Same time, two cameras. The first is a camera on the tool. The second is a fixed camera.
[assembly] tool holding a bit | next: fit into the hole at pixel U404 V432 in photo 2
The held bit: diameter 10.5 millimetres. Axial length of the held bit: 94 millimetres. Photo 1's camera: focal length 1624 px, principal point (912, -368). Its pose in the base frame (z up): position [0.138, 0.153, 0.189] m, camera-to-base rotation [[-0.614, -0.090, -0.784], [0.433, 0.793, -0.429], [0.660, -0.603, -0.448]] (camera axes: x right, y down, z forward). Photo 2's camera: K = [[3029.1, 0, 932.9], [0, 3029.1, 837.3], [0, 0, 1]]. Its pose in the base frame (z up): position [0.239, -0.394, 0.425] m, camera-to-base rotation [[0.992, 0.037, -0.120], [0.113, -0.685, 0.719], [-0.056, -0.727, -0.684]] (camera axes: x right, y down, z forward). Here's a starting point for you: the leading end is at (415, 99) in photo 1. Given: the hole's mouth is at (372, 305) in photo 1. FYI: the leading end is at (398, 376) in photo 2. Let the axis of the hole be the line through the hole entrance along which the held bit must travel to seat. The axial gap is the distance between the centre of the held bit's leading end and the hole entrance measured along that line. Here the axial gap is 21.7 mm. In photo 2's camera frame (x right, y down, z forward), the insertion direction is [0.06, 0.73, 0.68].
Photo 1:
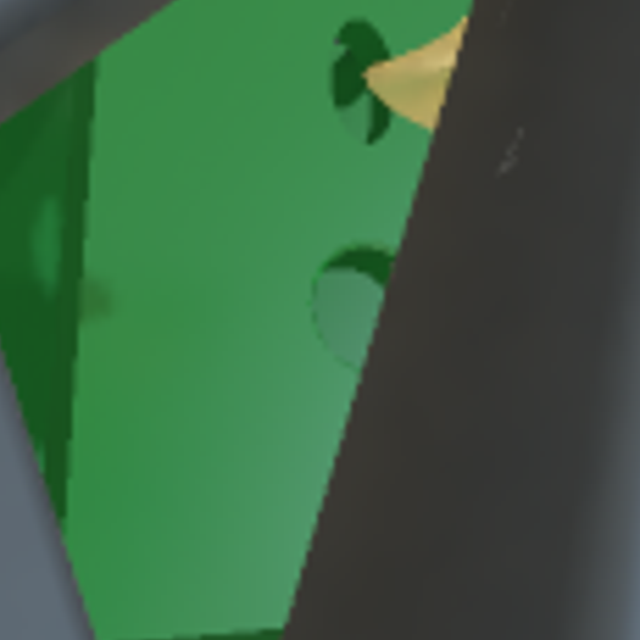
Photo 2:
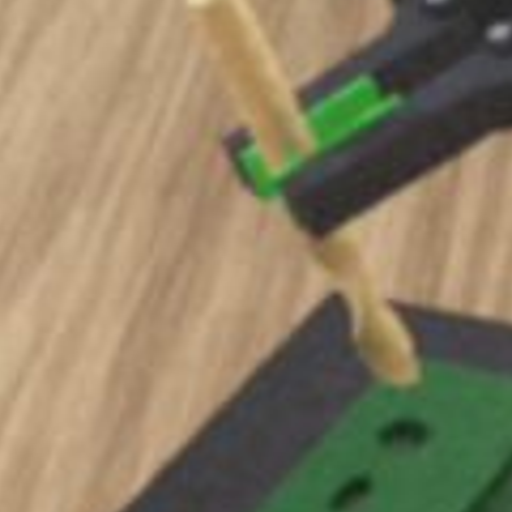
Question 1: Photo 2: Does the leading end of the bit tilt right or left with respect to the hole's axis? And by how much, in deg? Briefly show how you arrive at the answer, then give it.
Leading end at (398, 376)
50 mm back along its center line: (302, 177)
If it were straight, that would be at (352, 161)
The difference has a component of 53.1 px left
At about 5.22 px/mm, that's 53.1 / 5.22 = 10.2 mm
Its rear end leans asin(10.2 / 50) = 12° that way, so its leading end points right
=> Right, 12°

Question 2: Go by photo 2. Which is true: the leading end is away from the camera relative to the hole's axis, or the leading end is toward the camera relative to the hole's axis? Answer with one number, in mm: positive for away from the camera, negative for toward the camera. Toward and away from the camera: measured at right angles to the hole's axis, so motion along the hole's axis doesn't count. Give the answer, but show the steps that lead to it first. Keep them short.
Photo 2: leading end at (398, 376), hole at (404, 432)
Photo 1: leading end at (415, 99), hole at (372, 305)
Let g be the gap along the axis, d the offset away from photo 2's camera, and s the offset to the right in photo 2
s ≈ 1.3 mm
In photo 2 it looks 11.5 mm out along the axis: 0.83 g + 0.56 d = 11.5
In photo 1 it looks -11.3 mm across the axis (down is positive): 1.0 d - 0.02 s = -11.3
Solving: g = 21.5 mm, d = -11.3 mm
=> -11.3

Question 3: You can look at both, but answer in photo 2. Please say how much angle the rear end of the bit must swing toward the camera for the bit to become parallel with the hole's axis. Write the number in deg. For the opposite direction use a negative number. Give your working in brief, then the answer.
If it were straight, the bit would be seen about 57° from end-on
It's seen about 57° from end-on
Its rear end leans 57 - 57 = 0°
=> 0

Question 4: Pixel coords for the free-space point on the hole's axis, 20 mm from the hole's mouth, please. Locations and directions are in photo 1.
(491, 208)

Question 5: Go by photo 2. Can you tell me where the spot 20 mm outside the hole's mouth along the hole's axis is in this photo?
(387, 354)

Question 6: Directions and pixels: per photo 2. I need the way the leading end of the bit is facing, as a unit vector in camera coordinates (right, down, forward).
[0.25, 0.66, 0.71]

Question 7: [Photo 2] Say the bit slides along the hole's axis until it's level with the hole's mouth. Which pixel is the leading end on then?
(416, 461)

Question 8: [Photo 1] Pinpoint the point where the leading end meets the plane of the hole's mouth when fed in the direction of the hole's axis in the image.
(291, 211)

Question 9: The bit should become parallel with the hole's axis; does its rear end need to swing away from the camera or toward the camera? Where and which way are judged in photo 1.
Toward
